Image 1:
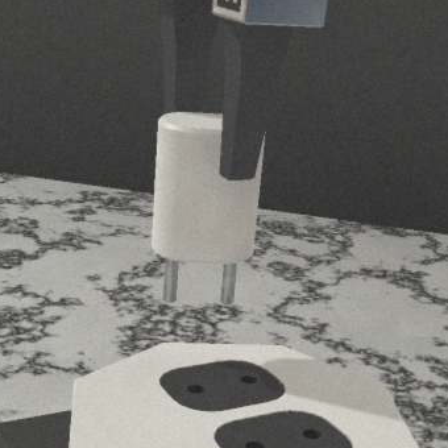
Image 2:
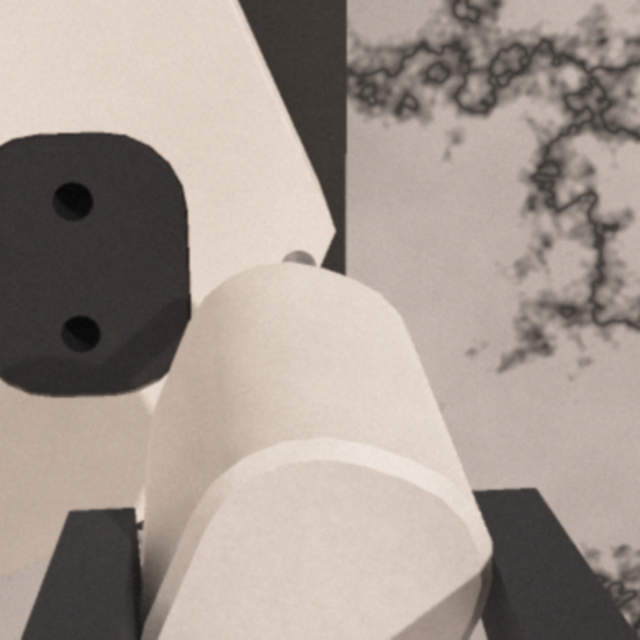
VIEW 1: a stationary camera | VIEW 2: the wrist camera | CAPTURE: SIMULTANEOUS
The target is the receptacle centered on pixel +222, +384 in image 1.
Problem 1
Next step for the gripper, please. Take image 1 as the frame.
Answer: Twist the gripped plug 22 degrees counterclockwise, as seen from its tail end. Move the gripped plug 10 mm right and 23 mm toward the camera. Then slide it straight in.

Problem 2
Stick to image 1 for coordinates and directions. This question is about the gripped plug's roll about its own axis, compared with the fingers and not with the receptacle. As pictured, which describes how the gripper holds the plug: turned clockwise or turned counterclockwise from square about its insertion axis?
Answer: It's held turned clockwise from square.

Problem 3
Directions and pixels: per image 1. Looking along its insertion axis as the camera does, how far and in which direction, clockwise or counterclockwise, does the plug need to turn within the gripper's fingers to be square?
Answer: It needs to turn 25° counterclockwise in the fingers.

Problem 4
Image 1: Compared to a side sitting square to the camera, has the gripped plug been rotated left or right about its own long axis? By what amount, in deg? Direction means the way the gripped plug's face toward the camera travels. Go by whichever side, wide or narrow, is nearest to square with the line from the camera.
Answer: right, 6 degrees
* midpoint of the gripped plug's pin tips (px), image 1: (198, 302)
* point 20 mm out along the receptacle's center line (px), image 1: (227, 326)
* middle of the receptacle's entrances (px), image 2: (76, 268)
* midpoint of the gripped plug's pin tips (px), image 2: (269, 334)
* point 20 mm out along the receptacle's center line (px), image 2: (65, 326)
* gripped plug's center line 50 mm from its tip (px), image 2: (303, 562)
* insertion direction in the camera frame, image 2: [0.02, -0.30, 0.95]
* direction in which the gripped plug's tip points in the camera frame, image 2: [0.03, -0.30, 0.95]
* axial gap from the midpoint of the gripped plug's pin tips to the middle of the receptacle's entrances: 18 mm
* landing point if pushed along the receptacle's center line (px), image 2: (260, 281)
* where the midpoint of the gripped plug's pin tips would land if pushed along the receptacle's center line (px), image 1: (194, 351)
